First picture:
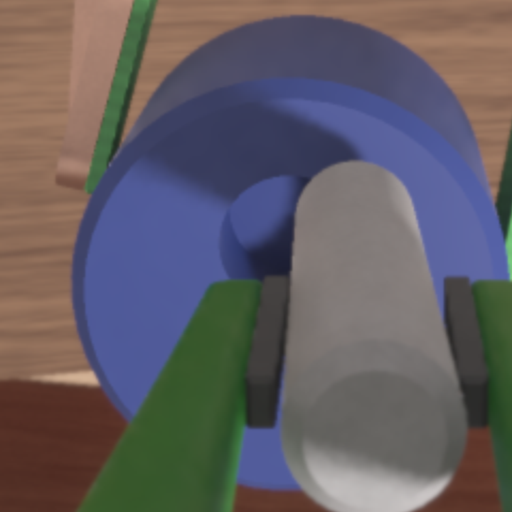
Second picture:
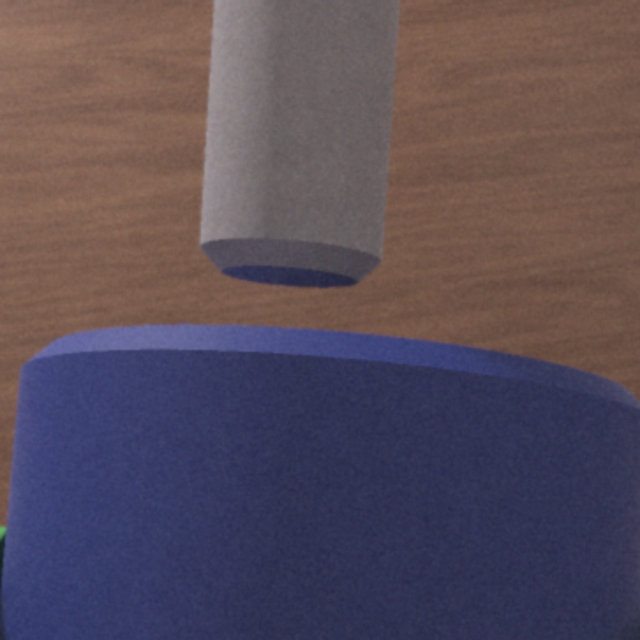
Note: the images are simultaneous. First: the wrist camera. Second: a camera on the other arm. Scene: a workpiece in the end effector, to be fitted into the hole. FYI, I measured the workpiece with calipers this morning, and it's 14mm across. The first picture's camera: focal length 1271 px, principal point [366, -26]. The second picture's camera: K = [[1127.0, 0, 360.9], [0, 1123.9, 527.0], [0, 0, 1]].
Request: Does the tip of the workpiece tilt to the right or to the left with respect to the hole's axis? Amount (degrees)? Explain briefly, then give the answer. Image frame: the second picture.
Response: Tip at [289, 277]
10 mm back along its center line: [298, 146]
If it were straight, that would be at [300, 149]
The difference has a component of 2.0 px to the left
At about 12.99 px/mm, that's 2.0 / 12.99 = 0.2 mm
Its back end leans asin(0.2 / 10) = 1° that way, so its tip points to the right
Answer: Right, 1 degree

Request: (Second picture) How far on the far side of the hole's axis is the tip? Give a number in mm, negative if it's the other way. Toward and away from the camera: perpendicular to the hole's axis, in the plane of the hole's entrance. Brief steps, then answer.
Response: The second picture: tip at [289, 277], hole at [360, 374]
The first picture: tip at [354, 215], hole at [290, 244]
Let g be the gap along the axis, d the offset away from the second picture's camera, and s the offset to the right in the second picture
s ≈ -6.4 mm
In the second picture it looks 7.0 mm out along the axis: 0.99 g - 0.15 d = 7.0
In the first picture it looks -4.4 mm out along the axis: 0.38 g + 0.92 d - 0.07 s = -4.4
Solving: g = 5.9 mm, d = -7.7 mm
Answer: -7.7

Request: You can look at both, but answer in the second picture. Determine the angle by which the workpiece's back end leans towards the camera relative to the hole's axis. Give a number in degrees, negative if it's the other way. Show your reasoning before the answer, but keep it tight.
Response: Tip at [289, 277]
10 mm back along its center line: [298, 146]
If it were straight, that would be at [300, 149]
The difference has a component of 3.9 px nearer to the camera
At about 4.48 px/mm, that's 3.9 / 4.48 = 0.9 mm
Its back end leans asin(0.9 / 10) = 5° that way, so its tip points further from the camera
Answer: 5
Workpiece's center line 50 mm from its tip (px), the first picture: [370, 394]
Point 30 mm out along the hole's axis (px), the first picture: [273, 359]
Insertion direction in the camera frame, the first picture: [0.00, -0.18, 0.98]
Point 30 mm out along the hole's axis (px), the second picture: [389, 24]
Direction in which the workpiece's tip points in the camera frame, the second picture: [-0.07, 0.99, 0.08]
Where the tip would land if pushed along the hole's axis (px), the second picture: [283, 352]
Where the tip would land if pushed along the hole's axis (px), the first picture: [355, 198]

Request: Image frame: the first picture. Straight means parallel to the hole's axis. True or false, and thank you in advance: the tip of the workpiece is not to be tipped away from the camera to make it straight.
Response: True

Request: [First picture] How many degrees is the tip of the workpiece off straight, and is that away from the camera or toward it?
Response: 5°, away from the camera
